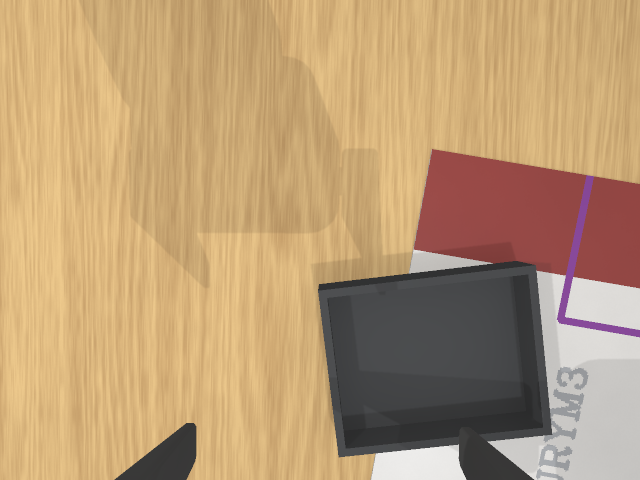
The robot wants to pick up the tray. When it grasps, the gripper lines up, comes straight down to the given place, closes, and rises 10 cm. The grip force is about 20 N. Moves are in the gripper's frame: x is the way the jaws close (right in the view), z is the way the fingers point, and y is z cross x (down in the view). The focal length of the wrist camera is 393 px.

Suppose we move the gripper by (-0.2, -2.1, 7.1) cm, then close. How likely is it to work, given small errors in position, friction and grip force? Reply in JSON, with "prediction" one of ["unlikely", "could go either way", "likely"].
{"prediction": "likely"}

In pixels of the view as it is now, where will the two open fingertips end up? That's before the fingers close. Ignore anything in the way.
(239, 322) and (409, 323)

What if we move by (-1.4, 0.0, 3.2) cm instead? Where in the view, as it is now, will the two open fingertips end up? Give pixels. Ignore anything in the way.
(189, 396) and (398, 399)

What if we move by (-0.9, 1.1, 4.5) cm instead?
(211, 408) and (404, 411)

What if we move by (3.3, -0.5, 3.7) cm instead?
(304, 380) and (510, 383)
